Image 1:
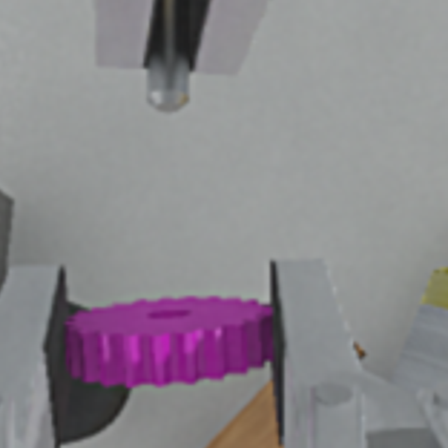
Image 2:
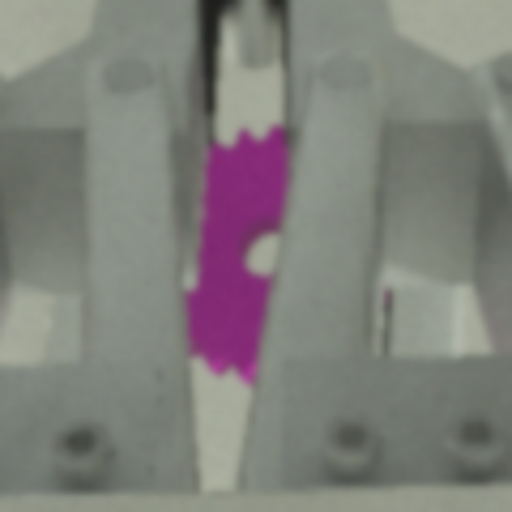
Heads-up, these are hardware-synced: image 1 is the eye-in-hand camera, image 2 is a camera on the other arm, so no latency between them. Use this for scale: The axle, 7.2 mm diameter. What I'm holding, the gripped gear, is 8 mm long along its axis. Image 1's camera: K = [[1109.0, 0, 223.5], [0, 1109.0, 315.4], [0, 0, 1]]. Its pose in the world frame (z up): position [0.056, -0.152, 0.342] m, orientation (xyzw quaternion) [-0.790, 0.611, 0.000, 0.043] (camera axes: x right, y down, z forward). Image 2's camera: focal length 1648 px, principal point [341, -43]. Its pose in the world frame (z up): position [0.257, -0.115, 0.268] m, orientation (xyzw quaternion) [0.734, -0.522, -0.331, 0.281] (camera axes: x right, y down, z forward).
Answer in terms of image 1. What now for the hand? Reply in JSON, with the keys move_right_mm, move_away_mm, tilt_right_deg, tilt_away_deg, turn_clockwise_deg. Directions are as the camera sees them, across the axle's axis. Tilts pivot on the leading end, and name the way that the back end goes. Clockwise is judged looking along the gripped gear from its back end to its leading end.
{"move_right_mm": 0.0, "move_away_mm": -2.0, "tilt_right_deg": -4, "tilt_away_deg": -26, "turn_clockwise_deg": 0}
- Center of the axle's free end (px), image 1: [168, 107]
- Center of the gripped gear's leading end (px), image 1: [168, 314]
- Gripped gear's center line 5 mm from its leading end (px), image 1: [171, 344]
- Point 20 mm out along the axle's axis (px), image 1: [168, 219]
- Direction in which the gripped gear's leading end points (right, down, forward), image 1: [-0.06, -0.98, -0.19]
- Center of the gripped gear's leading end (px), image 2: [267, 246]
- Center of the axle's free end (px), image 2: [256, 57]
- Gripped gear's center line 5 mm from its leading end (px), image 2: [272, 256]
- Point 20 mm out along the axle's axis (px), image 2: [261, 175]
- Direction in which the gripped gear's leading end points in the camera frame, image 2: [-0.11, -0.43, -0.90]
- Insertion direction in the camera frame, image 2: [0.00, -0.77, -0.63]
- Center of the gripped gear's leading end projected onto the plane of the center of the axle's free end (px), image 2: [258, 46]
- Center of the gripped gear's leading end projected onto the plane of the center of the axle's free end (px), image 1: [168, 112]
